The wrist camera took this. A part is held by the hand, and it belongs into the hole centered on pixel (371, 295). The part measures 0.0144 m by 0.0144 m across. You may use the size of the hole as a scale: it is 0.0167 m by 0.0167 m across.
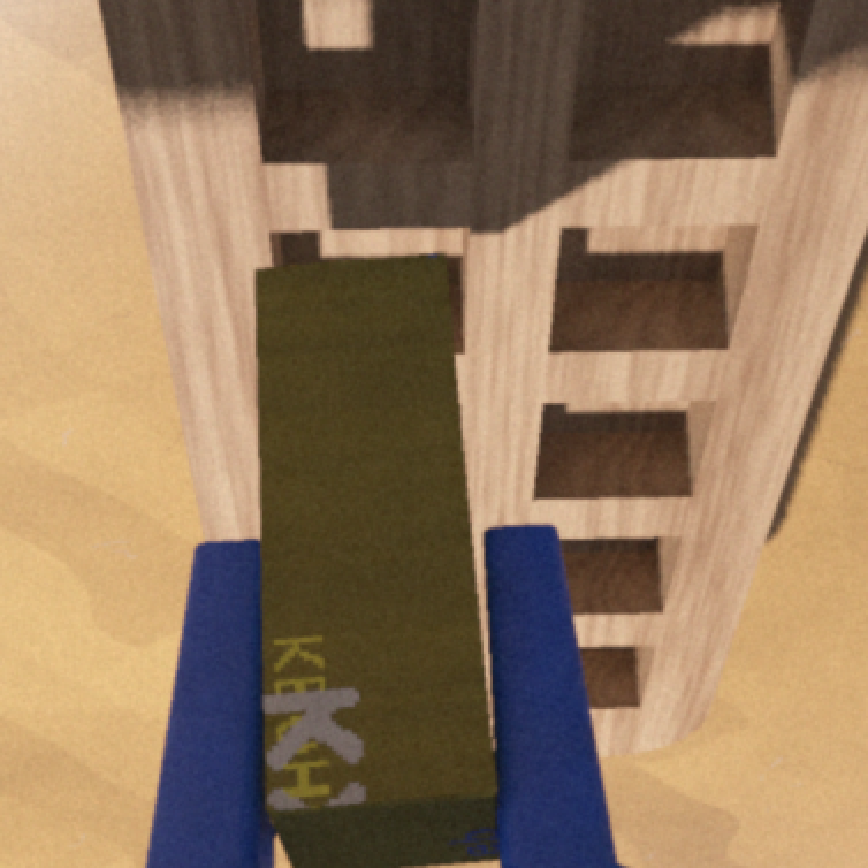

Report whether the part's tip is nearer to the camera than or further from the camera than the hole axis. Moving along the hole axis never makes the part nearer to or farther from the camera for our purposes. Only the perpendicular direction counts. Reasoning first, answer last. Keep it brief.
Tip at (358, 313), hole at (371, 295)
Gap along the axis ≈ 10.1 mm
Pushed straight in, it lands at (357, 219)
Its miss has a component of 76.6 px nearer to the camera
Scale that way ≈ 7.97 px/mm
Offset = 76.6 / 7.97 = 9.6 mm
So: Nearer
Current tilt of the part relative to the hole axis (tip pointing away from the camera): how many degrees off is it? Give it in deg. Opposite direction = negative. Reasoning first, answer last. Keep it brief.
If it were straight, the part would be seen about 50° from end-on
It's seen about 54° from end-on
Its rear end leans 54 - 50 = 4° further from the camera, so its tip points nearer to the camera
So: -4
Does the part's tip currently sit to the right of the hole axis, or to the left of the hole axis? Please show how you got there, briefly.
Tip at (358, 313), hole at (371, 295)
Gap along the axis ≈ 10.1 mm
Pushed straight in, it lands at (357, 219)
Its miss has a component of 13.4 px to the left
Scale that way ≈ 11.79 px/mm
Offset = 13.4 / 11.79 = 1.1 mm
So: Left
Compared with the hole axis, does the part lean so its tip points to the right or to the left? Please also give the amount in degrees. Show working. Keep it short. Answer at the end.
Tip at (358, 313)
30 mm back along its center line: (379, 664)
If it were straight, that would be at (359, 649)
The difference has a component of 20.7 px to the right
At about 14.49 px/mm, that's 20.7 / 14.49 = 1.4 mm
Its rear end leans asin(1.4 / 30) = 3° that way, so its tip points to the left
So: Left, 3 degrees
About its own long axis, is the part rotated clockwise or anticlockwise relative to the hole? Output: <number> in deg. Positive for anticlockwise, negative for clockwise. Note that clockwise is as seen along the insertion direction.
4
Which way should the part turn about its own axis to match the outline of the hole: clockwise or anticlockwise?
Clockwise
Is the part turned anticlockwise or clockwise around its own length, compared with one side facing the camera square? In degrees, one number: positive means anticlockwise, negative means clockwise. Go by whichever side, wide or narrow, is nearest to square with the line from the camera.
3
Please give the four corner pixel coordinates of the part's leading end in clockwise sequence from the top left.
(254, 266), (445, 249), (452, 356), (279, 371)
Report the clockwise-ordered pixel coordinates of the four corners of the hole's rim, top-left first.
(268, 231), (469, 228), (464, 354), (282, 357)
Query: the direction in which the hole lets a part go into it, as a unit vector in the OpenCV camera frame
[-0.03, -0.82, 0.57]
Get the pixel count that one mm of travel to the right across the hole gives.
11.5
